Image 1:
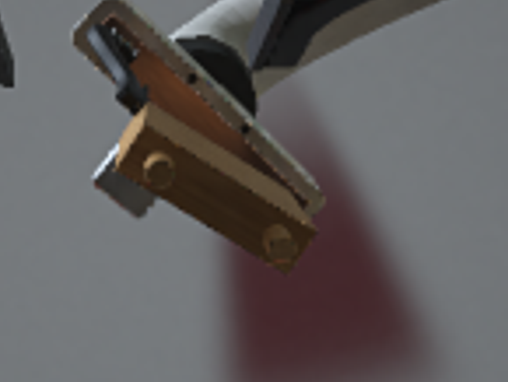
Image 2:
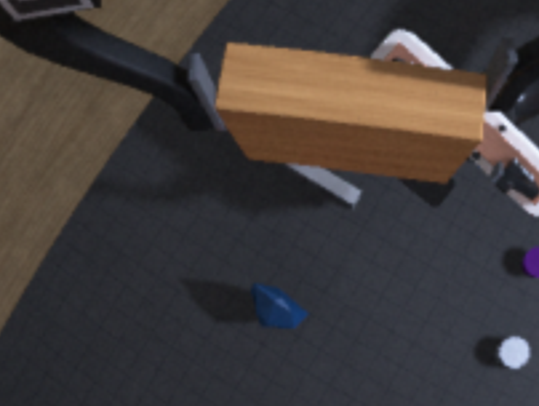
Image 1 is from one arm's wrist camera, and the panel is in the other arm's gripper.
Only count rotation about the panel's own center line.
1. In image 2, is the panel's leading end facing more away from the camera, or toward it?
away
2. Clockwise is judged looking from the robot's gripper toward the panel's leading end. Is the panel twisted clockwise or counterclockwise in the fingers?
clockwise
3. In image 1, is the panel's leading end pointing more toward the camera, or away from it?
toward
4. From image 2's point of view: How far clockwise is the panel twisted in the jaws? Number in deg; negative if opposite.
+11
